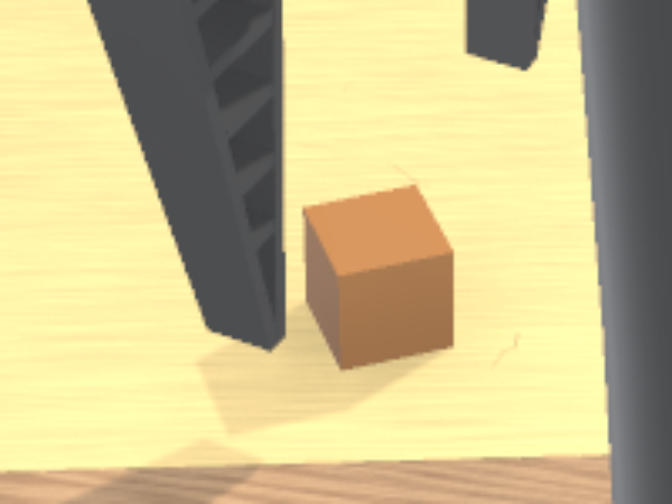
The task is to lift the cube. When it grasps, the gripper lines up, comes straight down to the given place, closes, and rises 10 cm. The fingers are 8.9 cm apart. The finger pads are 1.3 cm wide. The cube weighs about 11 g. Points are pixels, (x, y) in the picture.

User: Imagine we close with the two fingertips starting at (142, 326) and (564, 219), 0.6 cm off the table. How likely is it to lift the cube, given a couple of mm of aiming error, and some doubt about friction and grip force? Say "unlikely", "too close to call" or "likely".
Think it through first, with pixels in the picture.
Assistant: Way in: clear.
The fingers overlap it by 1.7 cm from their tips.
Width at the pads: 2.3 cm
Once gripped, the pads press on it head-on.
Weight: about 11 g
Center of mass: (378, 277), 0.9 cm horizontally from the middle of where it's gripped
The pads can hold that.
Answer: likely
